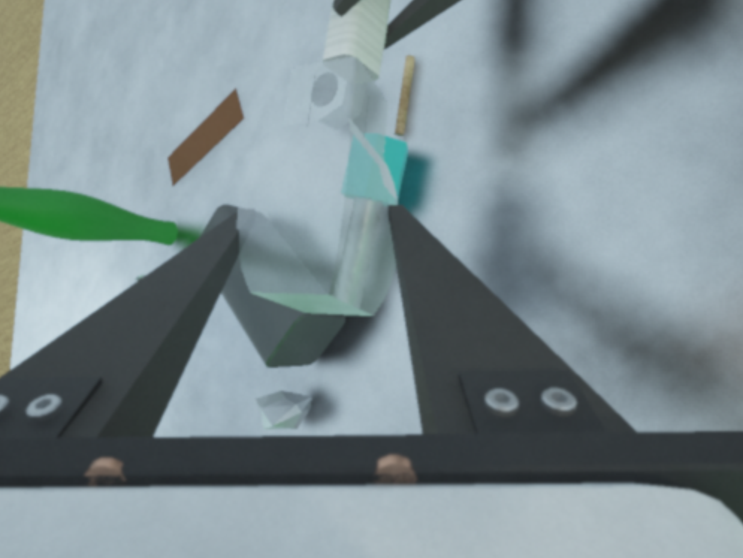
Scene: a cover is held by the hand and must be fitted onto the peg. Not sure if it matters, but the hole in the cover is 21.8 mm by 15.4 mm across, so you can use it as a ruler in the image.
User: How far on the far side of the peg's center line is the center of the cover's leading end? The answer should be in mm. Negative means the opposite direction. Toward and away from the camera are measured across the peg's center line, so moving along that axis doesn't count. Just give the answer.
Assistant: -5.2
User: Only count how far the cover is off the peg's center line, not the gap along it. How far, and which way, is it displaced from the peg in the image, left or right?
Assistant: 2.2 mm left
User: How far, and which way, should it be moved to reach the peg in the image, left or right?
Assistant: 2.2 mm right
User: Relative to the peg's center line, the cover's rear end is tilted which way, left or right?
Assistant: Right
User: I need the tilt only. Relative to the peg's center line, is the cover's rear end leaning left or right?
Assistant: Right
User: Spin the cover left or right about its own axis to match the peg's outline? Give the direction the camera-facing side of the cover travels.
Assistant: Left
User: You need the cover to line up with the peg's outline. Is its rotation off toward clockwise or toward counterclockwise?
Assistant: It's off toward clockwise.
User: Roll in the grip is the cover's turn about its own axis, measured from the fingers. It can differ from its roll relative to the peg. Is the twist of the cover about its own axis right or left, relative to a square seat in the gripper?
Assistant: Left
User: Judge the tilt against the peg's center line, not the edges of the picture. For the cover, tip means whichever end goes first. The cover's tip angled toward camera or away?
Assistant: away
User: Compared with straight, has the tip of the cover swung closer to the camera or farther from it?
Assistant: farther
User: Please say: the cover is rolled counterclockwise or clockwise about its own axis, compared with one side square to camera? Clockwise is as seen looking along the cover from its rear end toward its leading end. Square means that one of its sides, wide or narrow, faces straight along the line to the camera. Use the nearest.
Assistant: Counterclockwise
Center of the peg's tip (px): (351, 70)
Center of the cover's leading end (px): (342, 87)
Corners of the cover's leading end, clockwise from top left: (290, 67), (357, 55), (389, 105), (329, 114)
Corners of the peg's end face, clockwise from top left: (317, 60), (348, 52), (383, 78), (353, 85)
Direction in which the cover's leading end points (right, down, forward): [0.11, -0.95, 0.29]
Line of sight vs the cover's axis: 57 deg
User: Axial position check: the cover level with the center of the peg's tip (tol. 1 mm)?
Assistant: No
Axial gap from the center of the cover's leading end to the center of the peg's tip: 10.0 mm
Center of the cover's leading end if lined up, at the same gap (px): (347, 94)
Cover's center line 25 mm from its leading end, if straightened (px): (331, 152)
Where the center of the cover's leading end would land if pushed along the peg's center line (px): (346, 62)
